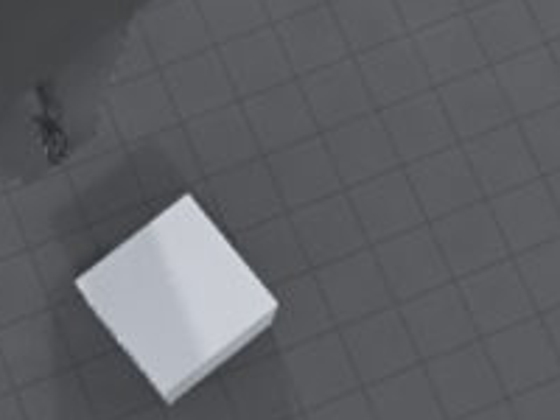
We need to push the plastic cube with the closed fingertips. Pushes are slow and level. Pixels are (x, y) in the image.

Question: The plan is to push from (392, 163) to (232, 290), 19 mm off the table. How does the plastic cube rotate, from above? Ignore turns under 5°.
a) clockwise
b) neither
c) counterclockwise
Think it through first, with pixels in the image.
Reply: In the image, it goes mostly left.
The center of mass is at (177, 303). Projected to the push's height, it's at (176, 297).
The push's line passes below the center of mass.
Pushing left, below the center of mass, turns it clockwise.
Answer: a
